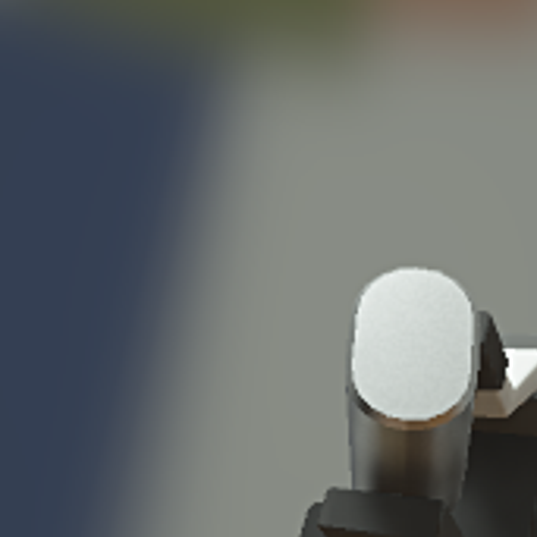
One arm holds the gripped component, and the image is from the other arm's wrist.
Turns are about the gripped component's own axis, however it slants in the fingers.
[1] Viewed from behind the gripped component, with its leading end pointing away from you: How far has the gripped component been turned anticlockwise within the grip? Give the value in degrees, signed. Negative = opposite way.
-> -10

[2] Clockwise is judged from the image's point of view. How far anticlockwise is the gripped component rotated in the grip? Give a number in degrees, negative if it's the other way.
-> 10

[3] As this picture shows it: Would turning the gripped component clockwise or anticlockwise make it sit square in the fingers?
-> clockwise

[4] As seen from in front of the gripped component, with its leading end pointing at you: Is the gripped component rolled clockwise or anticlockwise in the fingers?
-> anticlockwise
